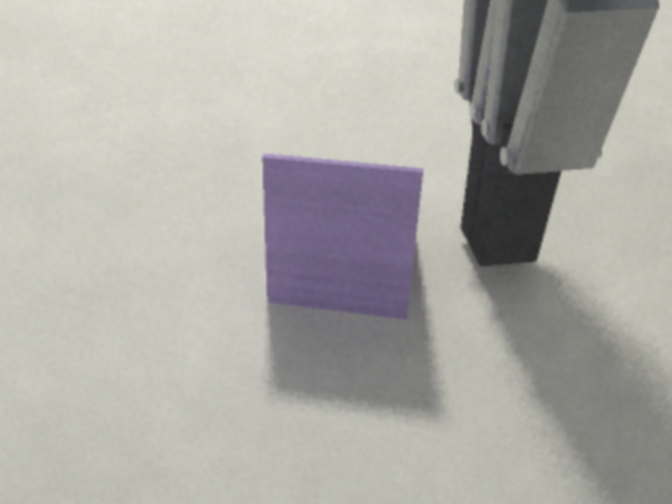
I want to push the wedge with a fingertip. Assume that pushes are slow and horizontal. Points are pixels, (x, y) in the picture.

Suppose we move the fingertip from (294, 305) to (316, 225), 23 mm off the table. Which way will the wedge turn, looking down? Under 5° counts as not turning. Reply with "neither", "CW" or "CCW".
CW
